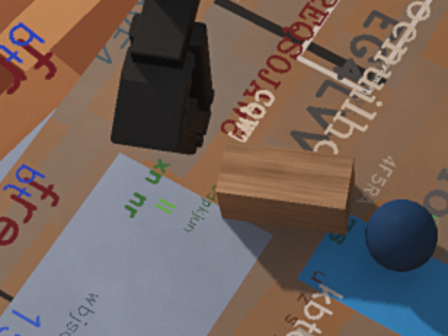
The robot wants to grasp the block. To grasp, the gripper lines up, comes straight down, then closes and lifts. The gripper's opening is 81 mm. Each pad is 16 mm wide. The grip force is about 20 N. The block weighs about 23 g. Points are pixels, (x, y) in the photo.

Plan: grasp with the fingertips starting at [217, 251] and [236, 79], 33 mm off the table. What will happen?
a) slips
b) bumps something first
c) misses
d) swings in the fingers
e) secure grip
c
